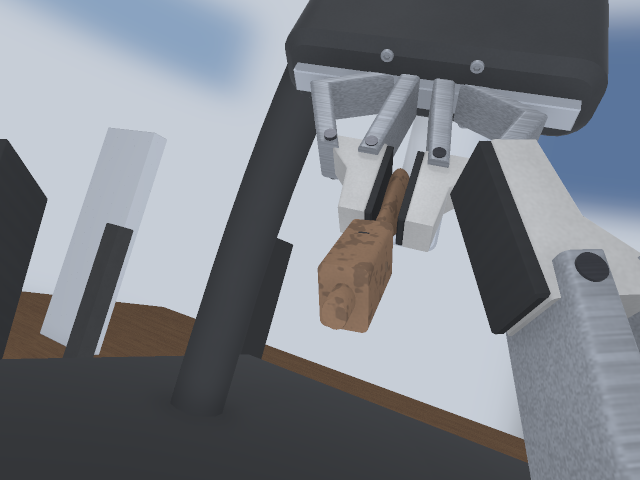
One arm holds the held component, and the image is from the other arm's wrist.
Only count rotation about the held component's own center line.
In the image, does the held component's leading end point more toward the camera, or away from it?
Toward

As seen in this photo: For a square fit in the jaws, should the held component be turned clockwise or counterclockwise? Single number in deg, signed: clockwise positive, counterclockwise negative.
+8

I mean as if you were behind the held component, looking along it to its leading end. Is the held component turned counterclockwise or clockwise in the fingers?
Clockwise
